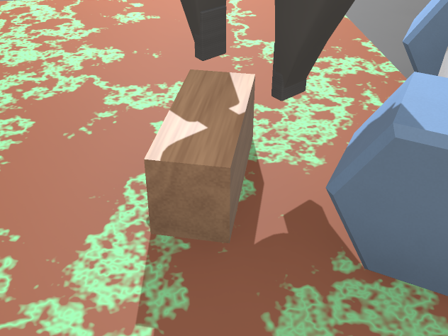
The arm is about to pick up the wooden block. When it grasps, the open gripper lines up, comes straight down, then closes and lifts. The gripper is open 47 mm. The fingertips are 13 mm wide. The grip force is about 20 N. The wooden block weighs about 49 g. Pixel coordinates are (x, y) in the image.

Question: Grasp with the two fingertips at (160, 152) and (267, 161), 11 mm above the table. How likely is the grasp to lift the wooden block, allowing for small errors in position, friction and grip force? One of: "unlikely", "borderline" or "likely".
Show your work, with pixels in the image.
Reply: Way in: clear.
The fingers overlap it by 24 mm from their tips.
Width at the pads: 30 mm
Once gripped, the pads press on it head-on.
Weight: about 49 g
Center of mass: (207, 146), 2 mm horizontally from the middle of where it's gripped
The pads can hold that.
Answer: likely
